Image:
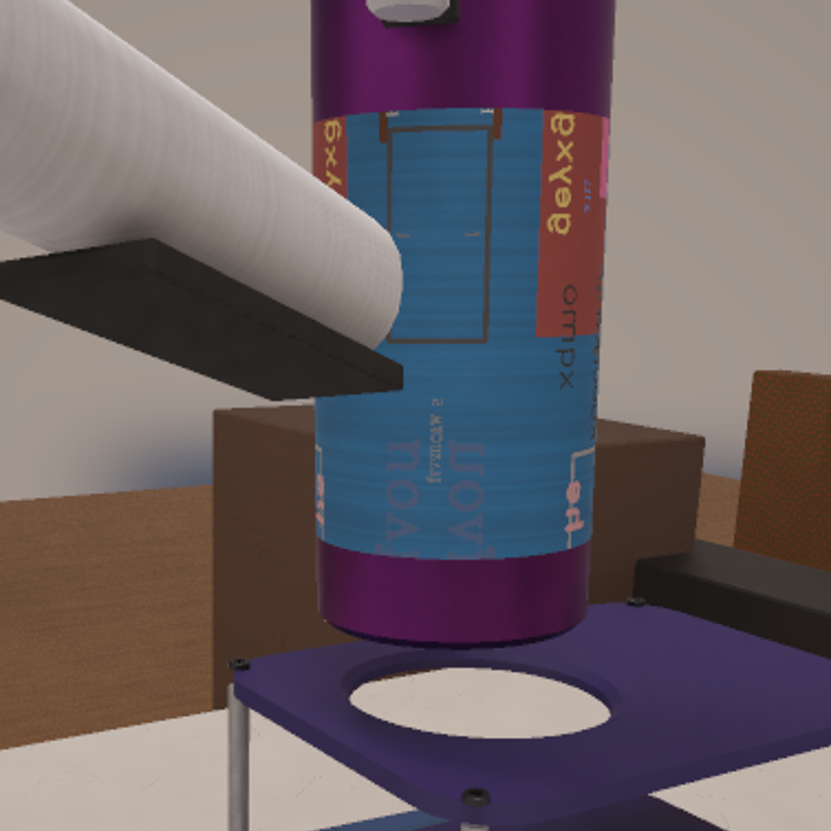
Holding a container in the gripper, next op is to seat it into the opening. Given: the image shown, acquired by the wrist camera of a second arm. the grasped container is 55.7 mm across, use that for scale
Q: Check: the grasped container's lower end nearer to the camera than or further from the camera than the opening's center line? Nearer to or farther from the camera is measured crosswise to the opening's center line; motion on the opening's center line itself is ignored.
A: nearer
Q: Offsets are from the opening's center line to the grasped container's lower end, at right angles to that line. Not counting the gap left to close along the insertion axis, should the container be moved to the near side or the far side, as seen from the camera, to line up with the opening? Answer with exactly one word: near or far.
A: far
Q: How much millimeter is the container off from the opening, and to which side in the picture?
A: 7.0 mm to the left
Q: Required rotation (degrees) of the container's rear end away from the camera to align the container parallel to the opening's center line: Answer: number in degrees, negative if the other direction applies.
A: -1
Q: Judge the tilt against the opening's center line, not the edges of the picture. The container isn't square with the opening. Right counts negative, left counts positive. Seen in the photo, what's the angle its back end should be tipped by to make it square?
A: -2°
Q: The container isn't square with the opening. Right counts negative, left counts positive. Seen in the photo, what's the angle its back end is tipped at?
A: 2°
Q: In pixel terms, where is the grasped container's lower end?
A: (451, 616)
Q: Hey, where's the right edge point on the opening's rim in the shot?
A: (612, 696)
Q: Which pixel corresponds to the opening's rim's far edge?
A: (480, 651)
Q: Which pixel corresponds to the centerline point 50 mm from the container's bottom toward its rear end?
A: (455, 370)
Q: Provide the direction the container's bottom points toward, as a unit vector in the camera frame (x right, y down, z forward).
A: [0.01, 0.96, 0.28]
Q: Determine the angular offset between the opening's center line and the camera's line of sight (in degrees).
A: 72°
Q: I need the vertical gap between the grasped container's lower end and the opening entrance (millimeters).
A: 20.9 mm
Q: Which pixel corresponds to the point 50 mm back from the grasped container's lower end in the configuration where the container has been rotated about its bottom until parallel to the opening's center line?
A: (464, 371)
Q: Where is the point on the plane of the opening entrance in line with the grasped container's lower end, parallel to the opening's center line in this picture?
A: (446, 711)
